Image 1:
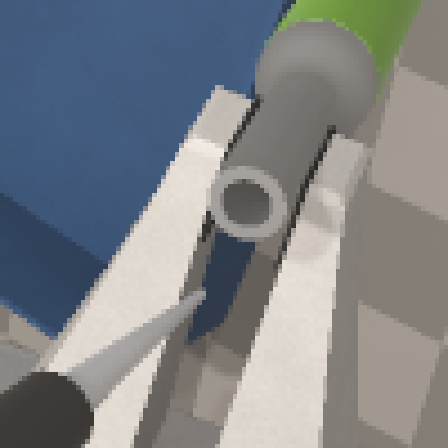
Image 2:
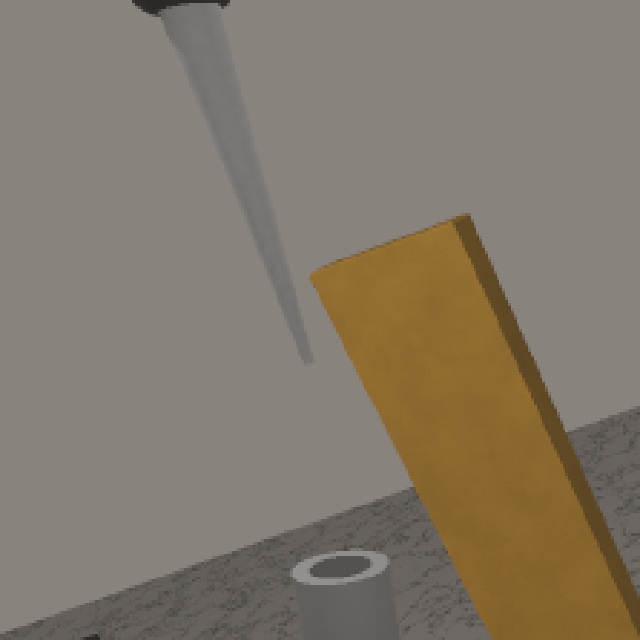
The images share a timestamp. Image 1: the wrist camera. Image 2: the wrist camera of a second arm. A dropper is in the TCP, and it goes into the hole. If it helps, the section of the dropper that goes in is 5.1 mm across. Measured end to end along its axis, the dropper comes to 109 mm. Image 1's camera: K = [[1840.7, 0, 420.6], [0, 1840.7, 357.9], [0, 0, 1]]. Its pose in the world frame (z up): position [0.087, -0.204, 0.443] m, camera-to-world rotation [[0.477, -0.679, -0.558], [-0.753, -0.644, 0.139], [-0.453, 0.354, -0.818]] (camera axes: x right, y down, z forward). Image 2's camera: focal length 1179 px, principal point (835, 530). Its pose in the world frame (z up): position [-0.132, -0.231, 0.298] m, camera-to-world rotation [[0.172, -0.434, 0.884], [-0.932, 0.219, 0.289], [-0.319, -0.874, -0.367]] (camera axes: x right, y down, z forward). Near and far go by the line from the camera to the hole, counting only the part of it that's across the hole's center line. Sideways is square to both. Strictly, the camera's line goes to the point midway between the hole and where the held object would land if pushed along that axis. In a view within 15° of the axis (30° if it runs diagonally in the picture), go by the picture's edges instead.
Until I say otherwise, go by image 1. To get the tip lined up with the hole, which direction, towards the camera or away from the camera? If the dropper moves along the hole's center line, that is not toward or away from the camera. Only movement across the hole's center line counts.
towards
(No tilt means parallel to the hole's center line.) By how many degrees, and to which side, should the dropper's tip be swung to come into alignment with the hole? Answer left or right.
11 degrees, left
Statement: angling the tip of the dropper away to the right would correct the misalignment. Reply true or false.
false
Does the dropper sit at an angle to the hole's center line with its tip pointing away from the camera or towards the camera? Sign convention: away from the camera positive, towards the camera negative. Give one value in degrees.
0
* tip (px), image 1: (202, 293)
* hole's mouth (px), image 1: (246, 203)
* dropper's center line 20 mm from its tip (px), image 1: (118, 360)
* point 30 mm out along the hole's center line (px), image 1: (181, 318)
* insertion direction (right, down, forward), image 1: [0.15, -0.48, 0.87]
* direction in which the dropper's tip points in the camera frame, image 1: [0.32, -0.37, 0.88]
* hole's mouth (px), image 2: (340, 566)
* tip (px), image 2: (309, 364)
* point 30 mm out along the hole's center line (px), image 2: (296, 277)
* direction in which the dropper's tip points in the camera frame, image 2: [0.19, 0.93, 0.32]
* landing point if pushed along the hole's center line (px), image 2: (341, 570)
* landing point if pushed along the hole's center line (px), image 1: (247, 212)
